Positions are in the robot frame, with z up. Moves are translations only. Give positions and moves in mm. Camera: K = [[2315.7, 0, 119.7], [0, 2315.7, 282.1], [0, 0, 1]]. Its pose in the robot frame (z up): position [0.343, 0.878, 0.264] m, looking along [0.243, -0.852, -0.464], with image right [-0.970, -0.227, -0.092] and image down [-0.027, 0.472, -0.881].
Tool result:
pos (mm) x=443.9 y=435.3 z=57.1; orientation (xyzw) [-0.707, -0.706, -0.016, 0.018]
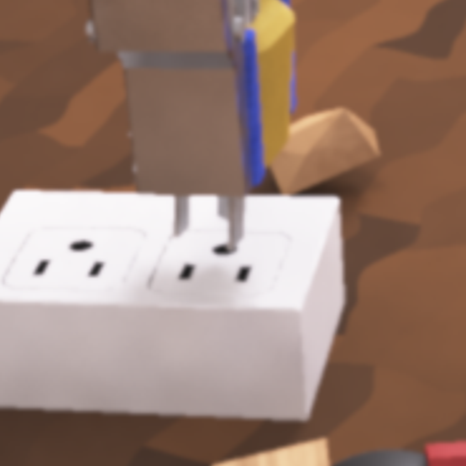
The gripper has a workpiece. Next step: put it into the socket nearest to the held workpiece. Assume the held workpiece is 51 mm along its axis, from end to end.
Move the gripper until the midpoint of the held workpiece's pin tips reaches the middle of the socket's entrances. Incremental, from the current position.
x=0.0 y=0.0 z=-8.4
